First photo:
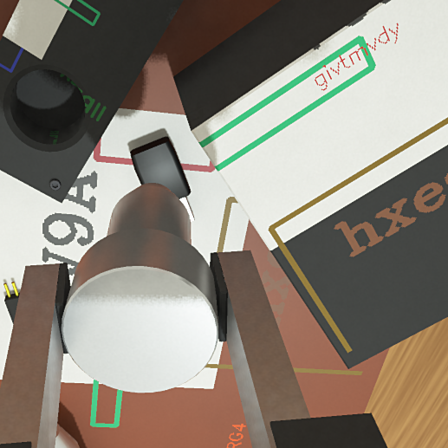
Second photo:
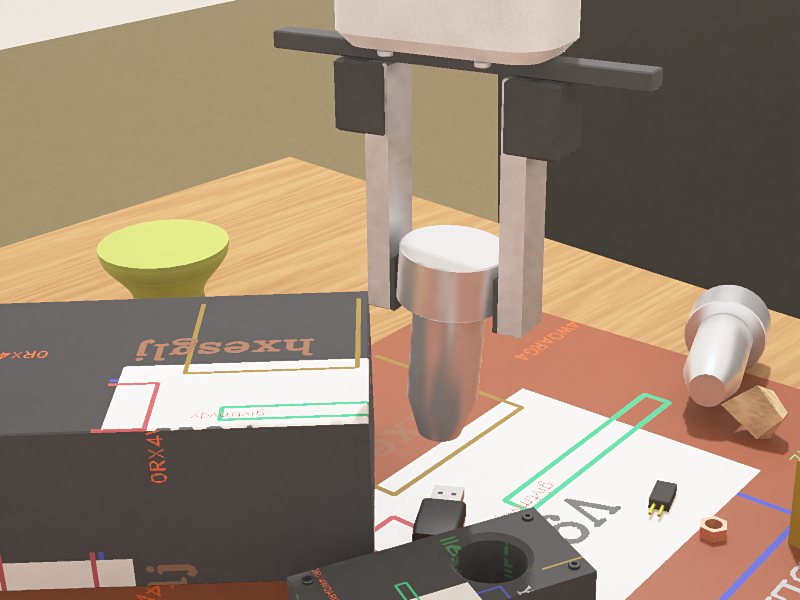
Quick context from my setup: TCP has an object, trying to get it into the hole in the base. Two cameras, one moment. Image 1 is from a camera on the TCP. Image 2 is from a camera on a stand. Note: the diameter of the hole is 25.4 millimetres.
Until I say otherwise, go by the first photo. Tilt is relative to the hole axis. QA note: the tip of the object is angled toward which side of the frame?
Right

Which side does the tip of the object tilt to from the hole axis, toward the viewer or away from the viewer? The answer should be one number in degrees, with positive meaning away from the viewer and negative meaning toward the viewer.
-1
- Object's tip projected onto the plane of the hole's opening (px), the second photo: (440, 496)
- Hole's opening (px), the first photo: (47, 109)

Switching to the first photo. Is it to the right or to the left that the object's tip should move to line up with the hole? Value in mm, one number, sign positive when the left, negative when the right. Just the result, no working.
36.3

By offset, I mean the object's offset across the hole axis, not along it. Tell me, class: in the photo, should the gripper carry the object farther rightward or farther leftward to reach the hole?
It should carry it farther leftward.
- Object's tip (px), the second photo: (439, 430)
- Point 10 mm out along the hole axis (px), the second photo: (490, 532)
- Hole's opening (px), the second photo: (490, 557)
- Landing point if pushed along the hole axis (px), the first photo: (148, 173)
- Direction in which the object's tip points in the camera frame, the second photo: [-0.06, 0.89, 0.45]
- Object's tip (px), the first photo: (152, 204)
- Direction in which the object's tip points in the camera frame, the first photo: [0.01, -0.57, 0.82]
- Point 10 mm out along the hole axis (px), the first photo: (44, 118)
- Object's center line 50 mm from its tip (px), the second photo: (449, 305)
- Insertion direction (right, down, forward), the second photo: [0.03, 0.91, 0.42]

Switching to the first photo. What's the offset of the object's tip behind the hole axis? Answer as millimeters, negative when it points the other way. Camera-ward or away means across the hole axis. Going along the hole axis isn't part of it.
19.7

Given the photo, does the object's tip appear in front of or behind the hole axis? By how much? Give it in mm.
Behind, 19.7 mm
